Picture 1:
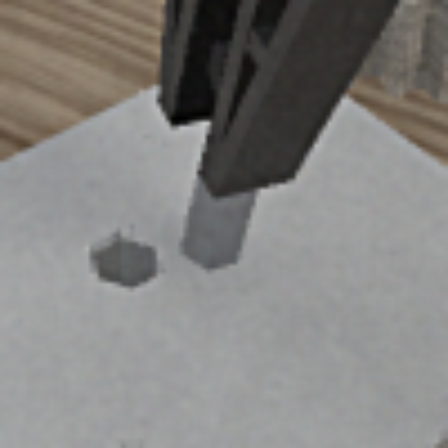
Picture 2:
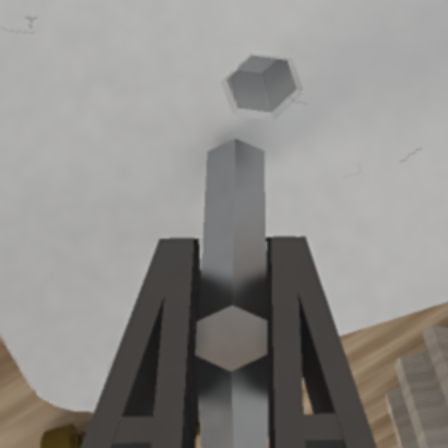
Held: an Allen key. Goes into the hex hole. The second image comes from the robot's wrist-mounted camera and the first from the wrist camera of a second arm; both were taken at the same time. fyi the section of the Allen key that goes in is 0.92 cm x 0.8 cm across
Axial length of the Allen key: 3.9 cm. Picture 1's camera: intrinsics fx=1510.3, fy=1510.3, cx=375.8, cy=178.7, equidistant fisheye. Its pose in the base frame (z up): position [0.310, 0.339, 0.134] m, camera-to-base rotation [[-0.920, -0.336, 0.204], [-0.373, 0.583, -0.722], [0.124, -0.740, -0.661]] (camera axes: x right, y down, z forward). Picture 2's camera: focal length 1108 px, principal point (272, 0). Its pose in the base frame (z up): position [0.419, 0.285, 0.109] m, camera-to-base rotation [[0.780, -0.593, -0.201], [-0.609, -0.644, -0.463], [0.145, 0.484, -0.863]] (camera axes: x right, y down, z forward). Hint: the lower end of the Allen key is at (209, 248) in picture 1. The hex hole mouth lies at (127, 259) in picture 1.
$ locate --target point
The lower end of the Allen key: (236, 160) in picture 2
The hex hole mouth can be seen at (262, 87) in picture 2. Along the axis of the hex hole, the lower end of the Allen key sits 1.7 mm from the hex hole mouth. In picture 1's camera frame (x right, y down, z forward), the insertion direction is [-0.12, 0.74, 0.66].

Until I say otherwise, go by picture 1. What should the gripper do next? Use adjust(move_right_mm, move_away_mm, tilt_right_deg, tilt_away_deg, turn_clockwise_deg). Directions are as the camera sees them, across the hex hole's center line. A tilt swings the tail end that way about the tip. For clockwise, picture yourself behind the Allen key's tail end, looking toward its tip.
adjust(-11.5, -1.1, -7, 5, -15)
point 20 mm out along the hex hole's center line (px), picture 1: (129, 151)
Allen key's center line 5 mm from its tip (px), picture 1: (215, 225)
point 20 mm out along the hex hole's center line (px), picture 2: (285, 178)
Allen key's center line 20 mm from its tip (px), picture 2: (234, 268)
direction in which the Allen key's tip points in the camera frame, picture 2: [-0.01, -0.55, 0.83]
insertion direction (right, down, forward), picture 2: [-0.15, -0.48, 0.86]
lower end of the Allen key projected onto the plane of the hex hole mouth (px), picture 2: (234, 153)
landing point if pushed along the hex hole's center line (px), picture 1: (209, 256)

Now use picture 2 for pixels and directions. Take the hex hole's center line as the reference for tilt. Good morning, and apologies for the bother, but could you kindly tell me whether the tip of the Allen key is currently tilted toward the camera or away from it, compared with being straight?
Toward

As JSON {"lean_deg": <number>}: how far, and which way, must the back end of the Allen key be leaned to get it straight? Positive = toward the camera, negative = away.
{"lean_deg": 3}
